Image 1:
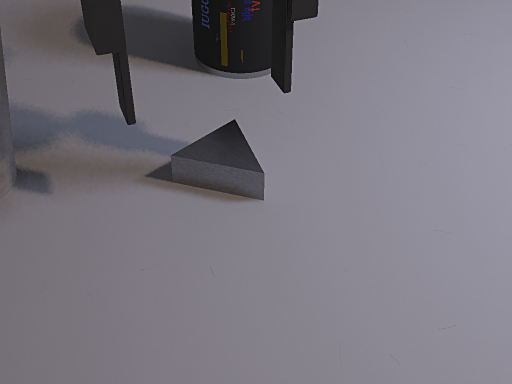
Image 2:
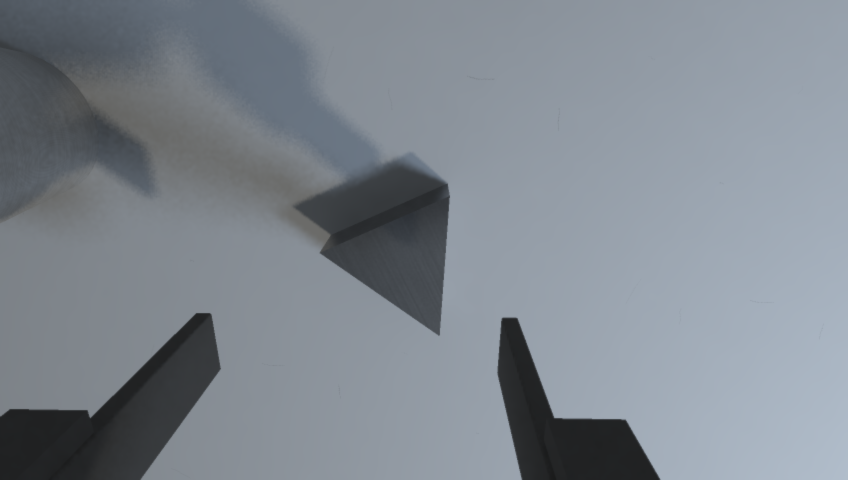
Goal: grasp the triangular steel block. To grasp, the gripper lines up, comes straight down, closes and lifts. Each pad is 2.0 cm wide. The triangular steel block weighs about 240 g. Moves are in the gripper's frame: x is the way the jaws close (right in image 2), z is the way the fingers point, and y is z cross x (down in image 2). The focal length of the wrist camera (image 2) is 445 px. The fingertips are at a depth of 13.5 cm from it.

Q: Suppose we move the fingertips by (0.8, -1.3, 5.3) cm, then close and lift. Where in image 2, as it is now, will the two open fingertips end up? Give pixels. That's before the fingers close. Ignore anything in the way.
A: (292, 242) and (502, 245)

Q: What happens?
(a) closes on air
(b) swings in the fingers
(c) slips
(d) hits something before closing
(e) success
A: e
